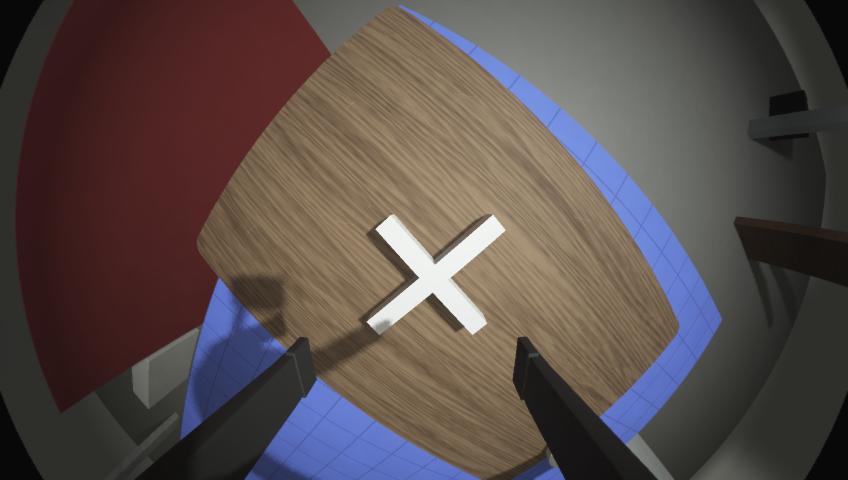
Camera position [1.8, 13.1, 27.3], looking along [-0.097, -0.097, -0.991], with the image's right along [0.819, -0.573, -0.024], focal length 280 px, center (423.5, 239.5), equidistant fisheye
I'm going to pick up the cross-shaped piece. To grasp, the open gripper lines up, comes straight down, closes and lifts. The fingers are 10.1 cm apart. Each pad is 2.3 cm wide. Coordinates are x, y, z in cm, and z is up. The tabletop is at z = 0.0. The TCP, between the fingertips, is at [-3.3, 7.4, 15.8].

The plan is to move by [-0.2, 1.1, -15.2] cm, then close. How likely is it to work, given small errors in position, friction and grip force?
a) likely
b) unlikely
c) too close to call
c

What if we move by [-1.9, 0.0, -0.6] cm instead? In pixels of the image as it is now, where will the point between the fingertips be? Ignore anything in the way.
[382, 374]

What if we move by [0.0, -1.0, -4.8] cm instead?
[425, 335]

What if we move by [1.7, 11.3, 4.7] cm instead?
[231, 121]

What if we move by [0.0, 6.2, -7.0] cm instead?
[365, 239]
